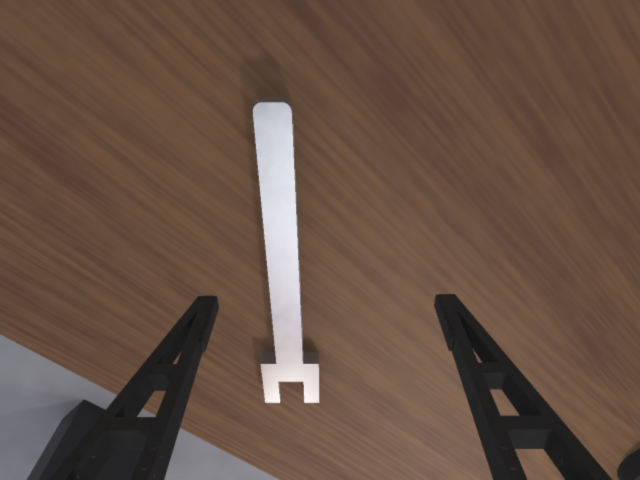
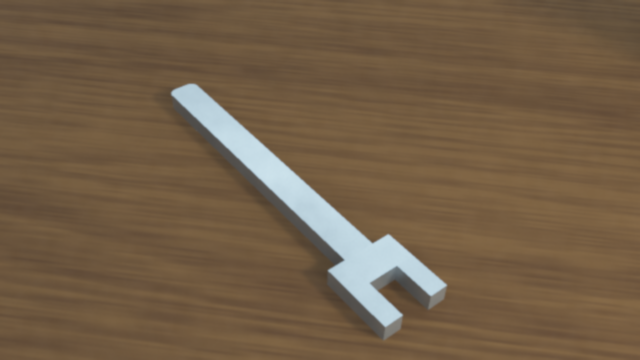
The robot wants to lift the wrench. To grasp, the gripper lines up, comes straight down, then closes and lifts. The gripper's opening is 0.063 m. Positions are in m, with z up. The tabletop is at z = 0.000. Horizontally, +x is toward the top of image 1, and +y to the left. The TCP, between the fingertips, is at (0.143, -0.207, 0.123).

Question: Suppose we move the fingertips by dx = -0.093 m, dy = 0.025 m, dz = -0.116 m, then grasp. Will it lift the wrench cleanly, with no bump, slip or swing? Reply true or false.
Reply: true

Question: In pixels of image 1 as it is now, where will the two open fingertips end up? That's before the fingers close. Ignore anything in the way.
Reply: (236, 292) and (333, 291)

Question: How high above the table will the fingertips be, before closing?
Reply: 0.007 m

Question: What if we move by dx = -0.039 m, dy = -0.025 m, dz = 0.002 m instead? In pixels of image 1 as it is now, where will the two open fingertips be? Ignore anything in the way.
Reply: (305, 393) and (492, 392)

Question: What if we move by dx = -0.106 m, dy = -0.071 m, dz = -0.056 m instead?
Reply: (397, 382) and (514, 382)
